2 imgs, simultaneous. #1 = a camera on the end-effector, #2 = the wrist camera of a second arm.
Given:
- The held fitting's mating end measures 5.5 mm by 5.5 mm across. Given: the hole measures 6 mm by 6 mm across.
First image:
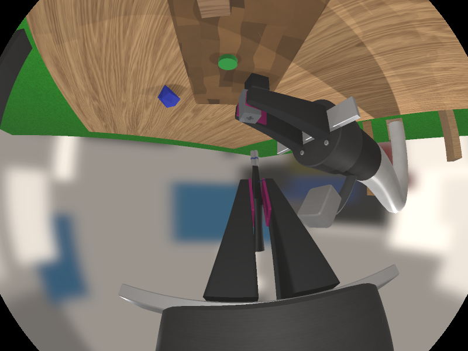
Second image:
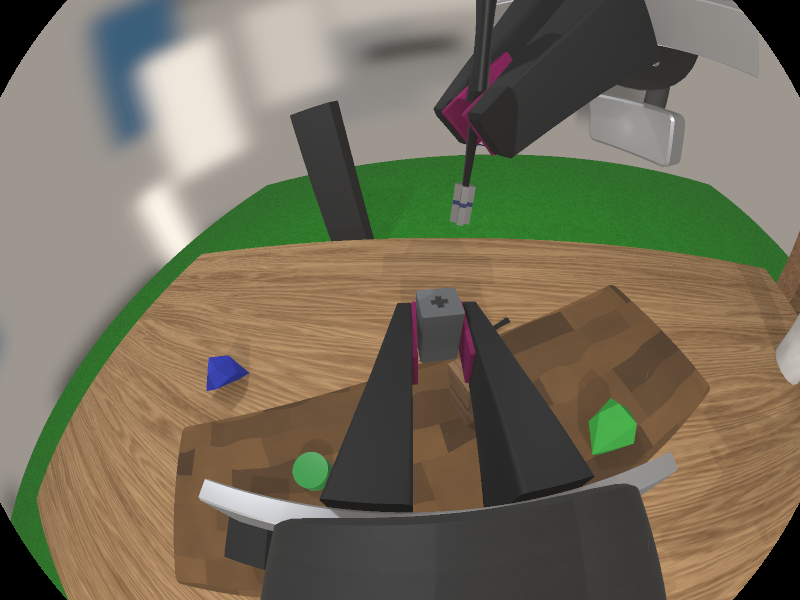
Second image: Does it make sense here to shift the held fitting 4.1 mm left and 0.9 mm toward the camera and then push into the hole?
Not yet. Tilt the held fitting's rear end 5° left, pivoting on its tip. Roll it 14° counterclockwise, as seen from its rear end. Then make that move, and guide it straight in.
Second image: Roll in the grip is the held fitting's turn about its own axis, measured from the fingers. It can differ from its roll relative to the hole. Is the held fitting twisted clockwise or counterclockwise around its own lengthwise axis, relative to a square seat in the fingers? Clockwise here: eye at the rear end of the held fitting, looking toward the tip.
Clockwise
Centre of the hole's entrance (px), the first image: (250, 118)
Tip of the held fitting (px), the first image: (254, 151)
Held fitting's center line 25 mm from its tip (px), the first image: (256, 185)
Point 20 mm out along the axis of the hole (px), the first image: (251, 141)
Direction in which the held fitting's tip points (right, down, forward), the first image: [-0.02, -0.96, 0.28]
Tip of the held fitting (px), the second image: (459, 221)
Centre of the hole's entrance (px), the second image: (439, 301)
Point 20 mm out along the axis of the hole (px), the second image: (443, 251)
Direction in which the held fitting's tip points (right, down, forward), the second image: [-0.06, 0.77, 0.63]
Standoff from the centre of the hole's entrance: 29.6 mm
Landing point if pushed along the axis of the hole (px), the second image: (451, 301)
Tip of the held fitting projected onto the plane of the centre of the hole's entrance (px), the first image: (252, 115)
